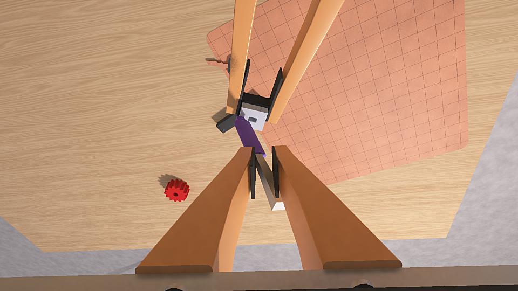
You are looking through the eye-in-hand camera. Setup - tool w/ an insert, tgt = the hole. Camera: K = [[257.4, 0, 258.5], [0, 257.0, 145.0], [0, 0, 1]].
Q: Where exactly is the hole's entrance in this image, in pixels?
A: [252, 119]
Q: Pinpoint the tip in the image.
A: [239, 118]
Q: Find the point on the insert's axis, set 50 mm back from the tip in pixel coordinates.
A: [260, 161]
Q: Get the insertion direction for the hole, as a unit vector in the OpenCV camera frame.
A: [0.00, -0.62, 0.79]
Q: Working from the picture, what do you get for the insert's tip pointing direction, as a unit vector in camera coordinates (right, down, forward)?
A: [-0.32, -0.64, 0.70]
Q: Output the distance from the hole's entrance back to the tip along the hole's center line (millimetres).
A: 1 mm
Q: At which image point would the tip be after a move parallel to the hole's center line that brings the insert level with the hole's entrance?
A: [239, 117]
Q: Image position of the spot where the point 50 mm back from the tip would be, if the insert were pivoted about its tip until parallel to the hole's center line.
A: [234, 160]
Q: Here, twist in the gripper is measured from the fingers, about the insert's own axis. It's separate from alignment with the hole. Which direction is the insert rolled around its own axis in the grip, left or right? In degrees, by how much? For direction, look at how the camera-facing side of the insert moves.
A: Unclear from this view: somewhere between 3° left and 31° right. I'd look again from closer, or from another side.
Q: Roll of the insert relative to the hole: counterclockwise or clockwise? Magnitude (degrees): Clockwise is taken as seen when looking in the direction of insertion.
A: Unclear from this view: somewhere between 24° clockwise and 10° counterclockwise. A closer look or another angle would help.
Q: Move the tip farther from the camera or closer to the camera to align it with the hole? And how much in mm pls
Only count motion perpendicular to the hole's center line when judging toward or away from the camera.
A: Farther, 1 mm
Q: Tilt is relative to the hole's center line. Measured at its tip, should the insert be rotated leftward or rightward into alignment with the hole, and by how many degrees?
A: Rightward, 19°
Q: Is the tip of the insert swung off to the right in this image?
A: No.
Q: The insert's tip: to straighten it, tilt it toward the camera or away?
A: Away, by 3°.
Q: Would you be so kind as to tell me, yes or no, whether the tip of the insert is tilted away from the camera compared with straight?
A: No
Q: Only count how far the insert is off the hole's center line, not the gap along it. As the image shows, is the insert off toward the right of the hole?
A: No
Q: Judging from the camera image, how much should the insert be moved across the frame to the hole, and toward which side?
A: 10 mm toward the right
